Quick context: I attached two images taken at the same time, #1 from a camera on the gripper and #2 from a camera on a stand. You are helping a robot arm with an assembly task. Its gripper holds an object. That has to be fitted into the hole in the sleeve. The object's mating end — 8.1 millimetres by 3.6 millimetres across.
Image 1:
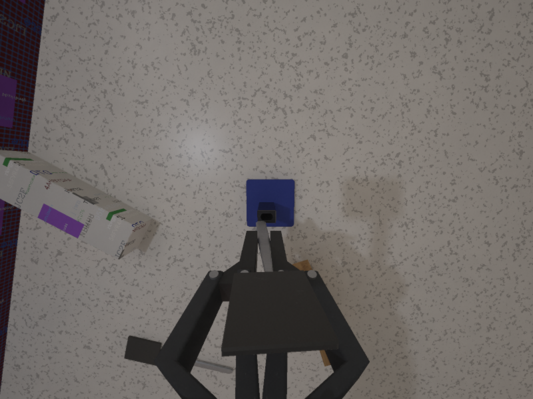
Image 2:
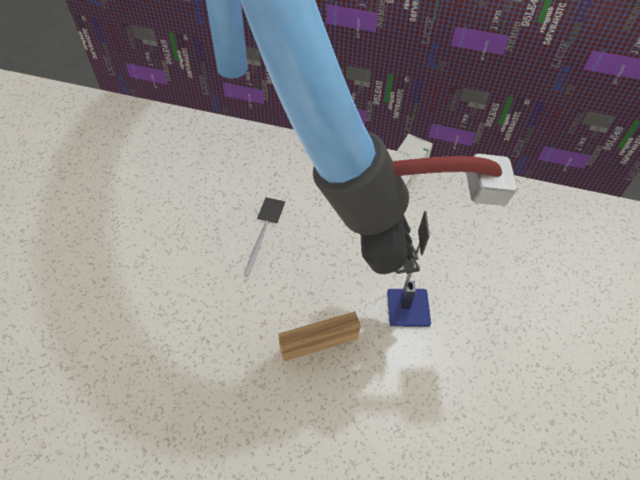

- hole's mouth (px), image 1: (266, 216)
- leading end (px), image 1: (260, 222)
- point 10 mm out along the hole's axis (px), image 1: (266, 219)
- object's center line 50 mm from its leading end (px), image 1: (263, 241)
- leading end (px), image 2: (407, 281)
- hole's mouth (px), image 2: (410, 285)
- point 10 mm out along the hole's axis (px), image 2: (411, 281)
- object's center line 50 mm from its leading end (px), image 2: (413, 261)
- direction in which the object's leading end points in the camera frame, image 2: [-0.02, 0.50, 0.86]
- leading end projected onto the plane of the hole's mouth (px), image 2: (406, 282)
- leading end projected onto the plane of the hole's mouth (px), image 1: (260, 221)
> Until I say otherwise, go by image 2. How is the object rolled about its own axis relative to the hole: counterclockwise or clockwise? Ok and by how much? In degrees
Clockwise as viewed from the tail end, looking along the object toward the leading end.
counterclockwise, 0.5°
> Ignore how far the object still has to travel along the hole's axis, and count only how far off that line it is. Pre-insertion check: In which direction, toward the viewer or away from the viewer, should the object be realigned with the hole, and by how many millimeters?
Toward the viewer, 3.4 mm
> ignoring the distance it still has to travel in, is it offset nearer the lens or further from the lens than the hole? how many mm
further from the lens, 3.4 mm
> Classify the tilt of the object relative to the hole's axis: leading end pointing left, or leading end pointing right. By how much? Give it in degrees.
left, 1.2°
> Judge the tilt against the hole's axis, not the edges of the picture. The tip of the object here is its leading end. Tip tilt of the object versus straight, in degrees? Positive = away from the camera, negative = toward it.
+3.6°
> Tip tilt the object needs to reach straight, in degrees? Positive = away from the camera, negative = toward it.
-3.6°
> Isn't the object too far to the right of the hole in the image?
No
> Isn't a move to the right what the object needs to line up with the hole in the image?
Yes
